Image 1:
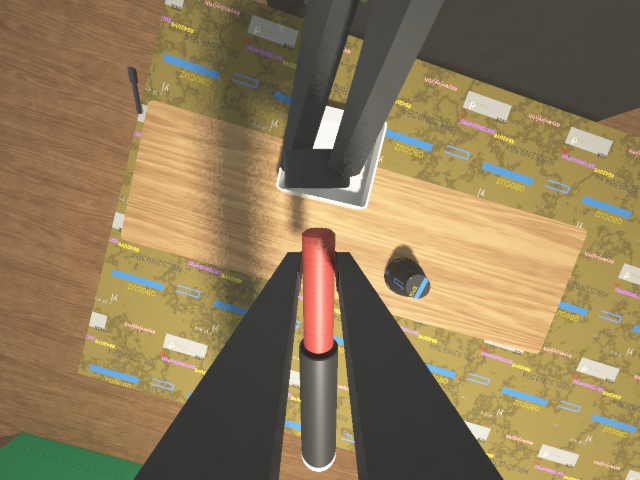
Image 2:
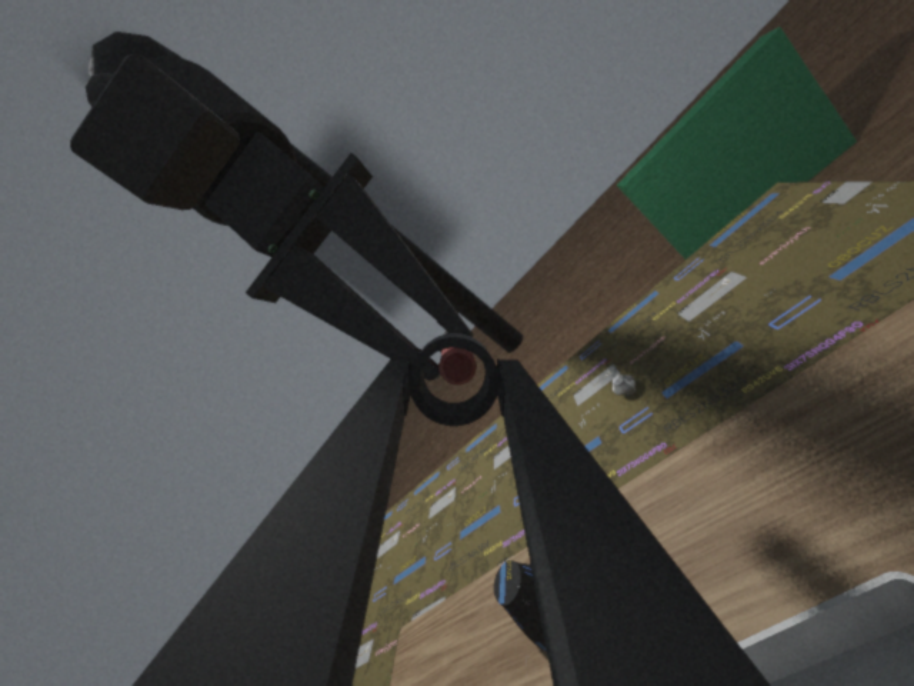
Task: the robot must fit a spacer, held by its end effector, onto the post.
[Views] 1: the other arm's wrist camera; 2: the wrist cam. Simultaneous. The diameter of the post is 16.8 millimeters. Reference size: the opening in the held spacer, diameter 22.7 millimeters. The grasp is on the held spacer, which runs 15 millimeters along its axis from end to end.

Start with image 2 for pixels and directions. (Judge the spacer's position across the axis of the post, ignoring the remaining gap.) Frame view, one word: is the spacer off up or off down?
up
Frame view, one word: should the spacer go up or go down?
down
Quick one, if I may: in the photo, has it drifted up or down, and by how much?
Up, 2.1 mm
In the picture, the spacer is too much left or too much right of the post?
Too much left
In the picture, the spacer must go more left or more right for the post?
More right
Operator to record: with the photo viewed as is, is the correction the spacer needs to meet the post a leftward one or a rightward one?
Rightward
